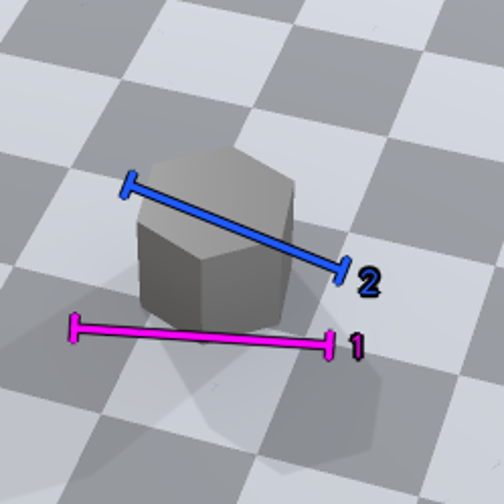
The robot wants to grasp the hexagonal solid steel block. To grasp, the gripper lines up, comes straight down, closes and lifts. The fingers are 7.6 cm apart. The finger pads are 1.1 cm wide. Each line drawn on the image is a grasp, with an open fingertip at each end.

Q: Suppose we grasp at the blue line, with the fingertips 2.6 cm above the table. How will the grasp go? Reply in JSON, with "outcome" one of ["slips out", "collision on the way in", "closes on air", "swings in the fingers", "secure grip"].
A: {"outcome": "secure grip"}
